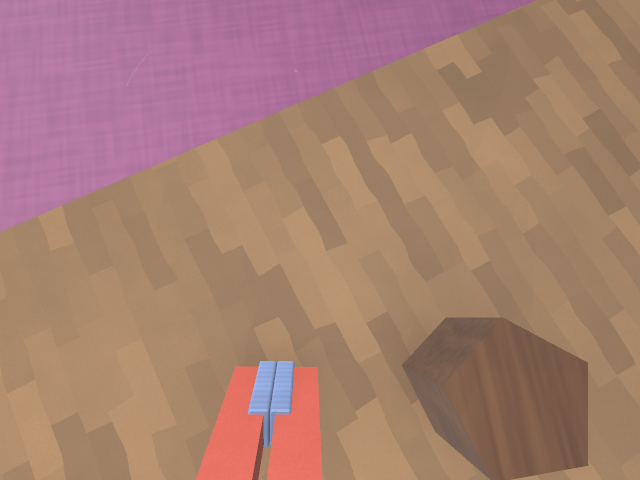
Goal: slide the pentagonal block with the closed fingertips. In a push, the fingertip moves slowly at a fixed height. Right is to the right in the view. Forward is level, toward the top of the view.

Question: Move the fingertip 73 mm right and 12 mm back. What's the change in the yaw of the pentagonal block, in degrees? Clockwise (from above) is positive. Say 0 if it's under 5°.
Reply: -32

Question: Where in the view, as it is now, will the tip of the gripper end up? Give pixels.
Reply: (468, 407)

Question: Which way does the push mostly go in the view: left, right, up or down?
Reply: right

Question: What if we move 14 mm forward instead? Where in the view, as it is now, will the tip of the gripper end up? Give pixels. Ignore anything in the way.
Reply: (278, 338)
